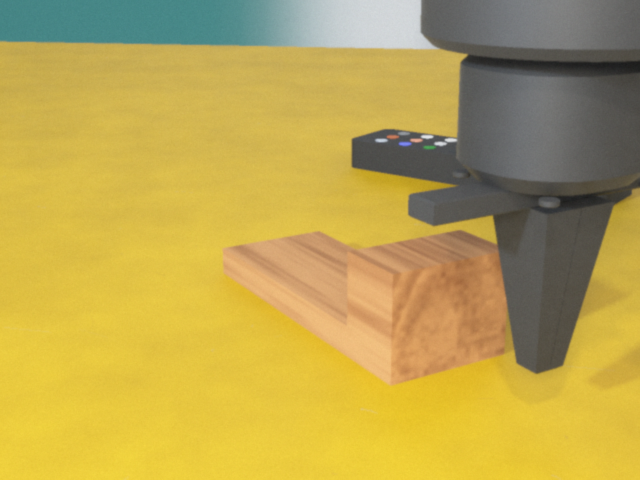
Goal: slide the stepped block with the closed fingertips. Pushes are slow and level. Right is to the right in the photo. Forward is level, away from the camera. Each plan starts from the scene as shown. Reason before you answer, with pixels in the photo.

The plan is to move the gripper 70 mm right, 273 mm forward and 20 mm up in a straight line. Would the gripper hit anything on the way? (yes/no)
Path of the gripper's tip: [539, 367] to [564, 114]
Height above the table: 16 mm to 37 mm
Nothing is in the way.
Answer: no

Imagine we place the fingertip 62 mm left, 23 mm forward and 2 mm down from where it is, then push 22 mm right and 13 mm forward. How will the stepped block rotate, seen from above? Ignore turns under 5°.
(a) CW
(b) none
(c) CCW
Center of mass: [373, 293]
Path: [319, 340] to [388, 323]
Looking along the push, its line passes 31 mm right of the center of mass.
Pushing on the right turns it counterclockwise.
Answer: c

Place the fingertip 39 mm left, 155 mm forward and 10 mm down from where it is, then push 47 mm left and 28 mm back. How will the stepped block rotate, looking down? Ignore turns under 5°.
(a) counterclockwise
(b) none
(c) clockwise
Center of mass: [373, 293]
Path: [371, 235] to [258, 255]
Looking along the push, its line passes 71 mm right of the center of mass.
Pushing on the right turns it counterclockwise.
Answer: a
